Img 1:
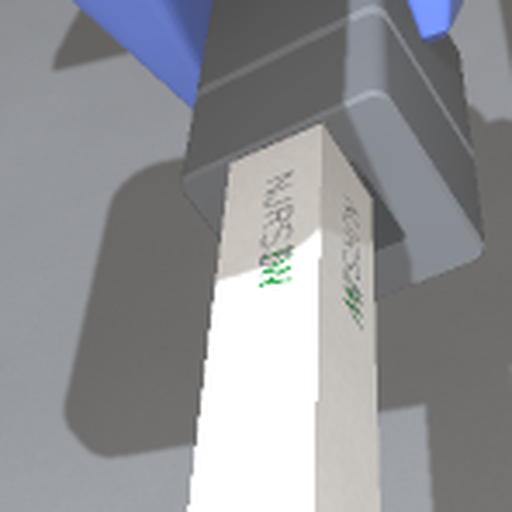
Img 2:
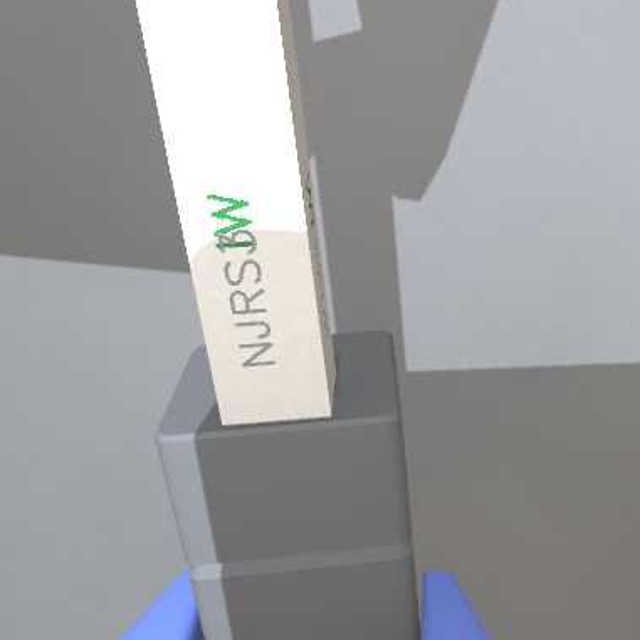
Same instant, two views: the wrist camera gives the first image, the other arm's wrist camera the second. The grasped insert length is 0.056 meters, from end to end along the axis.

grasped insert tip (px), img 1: (301, 179)
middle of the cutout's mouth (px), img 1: (333, 220)
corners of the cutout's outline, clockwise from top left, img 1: (257, 202), (355, 159), (408, 238), (312, 277)
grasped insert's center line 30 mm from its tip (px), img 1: (289, 445)
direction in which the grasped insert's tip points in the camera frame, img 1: [0.10, -0.59, 0.80]
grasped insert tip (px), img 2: (282, 399)
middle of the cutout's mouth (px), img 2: (286, 376)
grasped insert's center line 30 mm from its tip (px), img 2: (221, 18)
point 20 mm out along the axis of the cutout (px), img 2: (252, 155)
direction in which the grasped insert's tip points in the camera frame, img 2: [0.05, 0.89, 0.46]
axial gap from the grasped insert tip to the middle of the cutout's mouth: 0.2 mm
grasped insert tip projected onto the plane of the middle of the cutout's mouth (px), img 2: (283, 401)
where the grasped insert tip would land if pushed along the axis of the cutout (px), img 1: (301, 177)
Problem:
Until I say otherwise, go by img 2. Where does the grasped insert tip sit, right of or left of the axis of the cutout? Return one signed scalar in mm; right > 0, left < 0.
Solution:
-0.7
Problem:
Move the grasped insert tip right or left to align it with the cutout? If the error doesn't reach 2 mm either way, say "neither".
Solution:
neither
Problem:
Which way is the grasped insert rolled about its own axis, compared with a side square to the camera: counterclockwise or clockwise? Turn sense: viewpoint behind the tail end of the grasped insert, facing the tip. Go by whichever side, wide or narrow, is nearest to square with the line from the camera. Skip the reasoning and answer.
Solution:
clockwise
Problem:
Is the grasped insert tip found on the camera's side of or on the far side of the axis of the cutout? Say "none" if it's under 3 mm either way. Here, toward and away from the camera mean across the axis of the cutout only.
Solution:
camera's side
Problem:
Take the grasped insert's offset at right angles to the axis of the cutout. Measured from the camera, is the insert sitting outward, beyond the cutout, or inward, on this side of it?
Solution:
Inward
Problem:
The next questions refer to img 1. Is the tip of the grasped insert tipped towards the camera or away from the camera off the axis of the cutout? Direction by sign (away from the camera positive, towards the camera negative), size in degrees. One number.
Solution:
0
